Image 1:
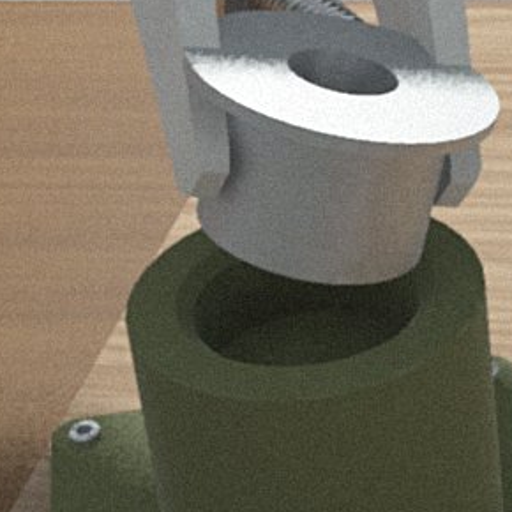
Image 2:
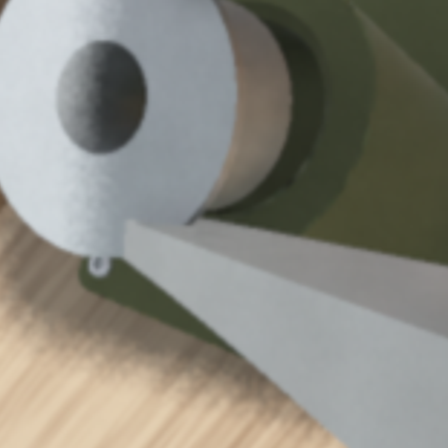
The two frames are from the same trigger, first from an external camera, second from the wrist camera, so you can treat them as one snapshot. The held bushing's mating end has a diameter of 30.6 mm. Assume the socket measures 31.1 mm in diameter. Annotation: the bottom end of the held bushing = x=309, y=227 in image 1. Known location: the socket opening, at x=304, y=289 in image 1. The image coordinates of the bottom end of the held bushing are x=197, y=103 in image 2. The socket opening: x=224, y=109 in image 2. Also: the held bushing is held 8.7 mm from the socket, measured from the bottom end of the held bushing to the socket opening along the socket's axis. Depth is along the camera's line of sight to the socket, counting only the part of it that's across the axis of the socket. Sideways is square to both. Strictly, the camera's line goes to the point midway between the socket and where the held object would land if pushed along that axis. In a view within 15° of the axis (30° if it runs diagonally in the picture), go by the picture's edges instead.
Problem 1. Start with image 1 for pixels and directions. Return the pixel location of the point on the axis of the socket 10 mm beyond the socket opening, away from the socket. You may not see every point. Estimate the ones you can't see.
x=296, y=227
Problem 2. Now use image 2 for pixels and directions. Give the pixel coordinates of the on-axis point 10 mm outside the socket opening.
x=189, y=86
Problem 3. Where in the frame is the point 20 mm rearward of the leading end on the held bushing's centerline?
x=113, y=97
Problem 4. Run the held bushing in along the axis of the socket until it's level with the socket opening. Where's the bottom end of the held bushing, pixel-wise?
x=227, y=123
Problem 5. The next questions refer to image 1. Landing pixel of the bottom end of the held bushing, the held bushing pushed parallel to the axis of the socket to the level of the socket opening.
x=316, y=281
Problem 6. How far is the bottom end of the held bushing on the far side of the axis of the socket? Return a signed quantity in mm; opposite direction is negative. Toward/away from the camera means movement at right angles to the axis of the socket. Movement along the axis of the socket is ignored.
+1.6
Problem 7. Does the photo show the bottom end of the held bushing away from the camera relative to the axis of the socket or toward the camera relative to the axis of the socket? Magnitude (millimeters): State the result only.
away, 1.6 mm
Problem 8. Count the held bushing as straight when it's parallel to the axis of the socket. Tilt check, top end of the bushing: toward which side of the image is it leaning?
Right
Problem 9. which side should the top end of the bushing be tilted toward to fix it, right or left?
left
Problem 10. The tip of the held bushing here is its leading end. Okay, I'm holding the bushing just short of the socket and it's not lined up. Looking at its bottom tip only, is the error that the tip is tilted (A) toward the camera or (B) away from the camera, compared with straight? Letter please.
A
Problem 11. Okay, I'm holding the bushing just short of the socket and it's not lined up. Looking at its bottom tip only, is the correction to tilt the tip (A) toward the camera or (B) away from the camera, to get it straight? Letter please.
B
